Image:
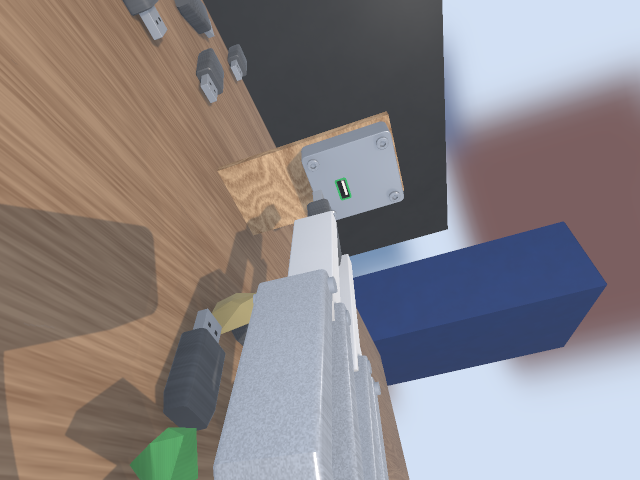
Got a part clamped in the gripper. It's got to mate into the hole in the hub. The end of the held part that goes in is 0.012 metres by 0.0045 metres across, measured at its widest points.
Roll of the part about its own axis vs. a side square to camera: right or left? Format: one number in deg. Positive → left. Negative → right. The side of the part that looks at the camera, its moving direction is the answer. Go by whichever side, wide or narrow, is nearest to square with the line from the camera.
12
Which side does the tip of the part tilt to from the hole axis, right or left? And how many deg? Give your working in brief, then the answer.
Tip at (320, 199)
10 mm back along its center line: (321, 211)
If it were straight, that would be at (321, 211)
The difference has a component of 0.1 px right
At about 2.08 px/mm, that's 0.1 / 2.08 = 0.0 mm
Its tail end leans asin(0.0 / 10) = 0° that way
Answer: 0°
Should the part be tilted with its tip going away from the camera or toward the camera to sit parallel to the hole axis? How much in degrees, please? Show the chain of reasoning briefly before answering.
If it were straight, the part would be seen about 33° from end-on
It's seen about 36° from end-on
Its tail end leans 36 - 33 = 3° away from the camera, so its tip points toward the camera
Answer: 3° away
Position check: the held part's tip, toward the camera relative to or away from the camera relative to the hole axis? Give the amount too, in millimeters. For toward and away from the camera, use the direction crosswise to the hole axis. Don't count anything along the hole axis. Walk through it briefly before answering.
Tip at (320, 199), hole at (343, 189)
Gap along the axis ≈ 25.3 mm
Pushed straight in, it lands at (317, 175)
Its miss has a component of 18.2 px toward the camera
Scale that way ≈ 1.55 px/mm
Offset = 18.2 / 1.55 = 11.7 mm
Answer: 11.7 mm toward
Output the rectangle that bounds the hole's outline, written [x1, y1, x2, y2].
[336, 179, 350, 198]
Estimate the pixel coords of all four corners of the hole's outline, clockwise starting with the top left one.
(336, 181), (344, 179), (350, 196), (342, 198)
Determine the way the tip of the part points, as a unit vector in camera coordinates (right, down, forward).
[-0.07, -0.66, 0.75]
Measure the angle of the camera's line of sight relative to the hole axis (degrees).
32
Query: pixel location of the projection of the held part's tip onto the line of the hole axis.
(348, 214)
